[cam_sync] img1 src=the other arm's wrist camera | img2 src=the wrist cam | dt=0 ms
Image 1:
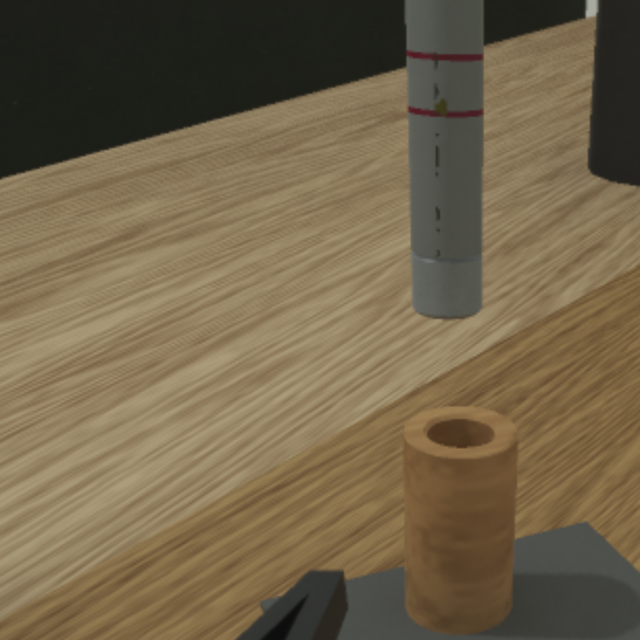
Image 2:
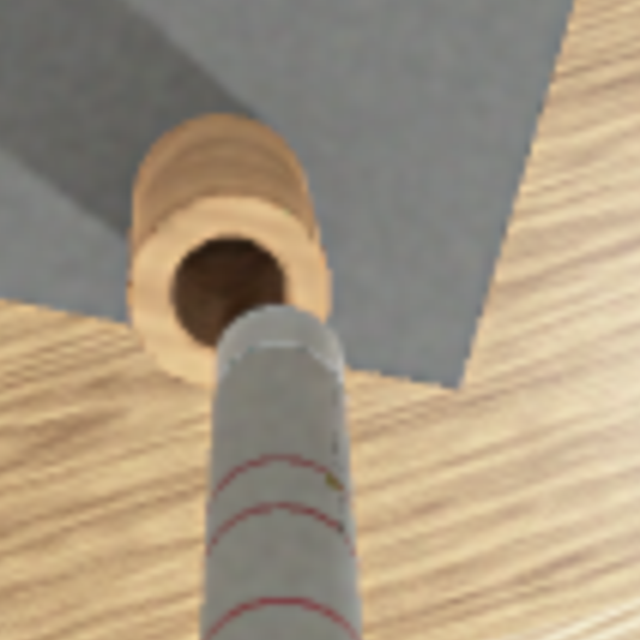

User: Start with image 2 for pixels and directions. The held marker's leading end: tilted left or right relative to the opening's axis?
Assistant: right
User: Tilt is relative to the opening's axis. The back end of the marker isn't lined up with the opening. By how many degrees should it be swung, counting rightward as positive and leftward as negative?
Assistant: +3°
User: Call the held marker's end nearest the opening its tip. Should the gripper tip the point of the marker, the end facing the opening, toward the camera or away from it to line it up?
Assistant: Away from it
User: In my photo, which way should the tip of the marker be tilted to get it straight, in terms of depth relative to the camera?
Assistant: Away from the camera
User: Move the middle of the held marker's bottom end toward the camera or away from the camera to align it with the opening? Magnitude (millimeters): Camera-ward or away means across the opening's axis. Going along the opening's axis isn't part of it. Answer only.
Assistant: 0.6 mm away
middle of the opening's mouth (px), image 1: [461, 430]
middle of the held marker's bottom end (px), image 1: [447, 311]
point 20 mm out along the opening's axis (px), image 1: [462, 348]
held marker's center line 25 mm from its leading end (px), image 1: [446, 191]
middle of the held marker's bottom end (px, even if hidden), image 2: [278, 361]
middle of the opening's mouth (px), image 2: [228, 296]
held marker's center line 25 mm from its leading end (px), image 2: [279, 455]
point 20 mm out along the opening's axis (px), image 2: [233, 344]
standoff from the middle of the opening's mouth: 30.2 mm
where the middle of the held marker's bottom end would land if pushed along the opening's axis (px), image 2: [267, 286]
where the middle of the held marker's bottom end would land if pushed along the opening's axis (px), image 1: [446, 438]
